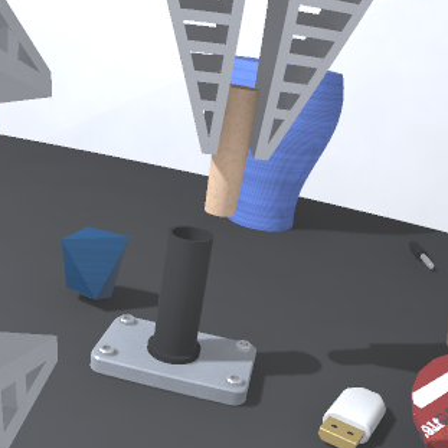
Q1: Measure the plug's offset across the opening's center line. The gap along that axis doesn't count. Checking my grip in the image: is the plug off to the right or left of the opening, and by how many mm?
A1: Right, 9 mm

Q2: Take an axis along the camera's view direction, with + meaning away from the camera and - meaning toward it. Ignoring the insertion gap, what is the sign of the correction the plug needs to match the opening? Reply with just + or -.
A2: -

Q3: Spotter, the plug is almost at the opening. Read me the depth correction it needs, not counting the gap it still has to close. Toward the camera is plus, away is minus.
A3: +5 mm

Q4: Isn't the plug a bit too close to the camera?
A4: No
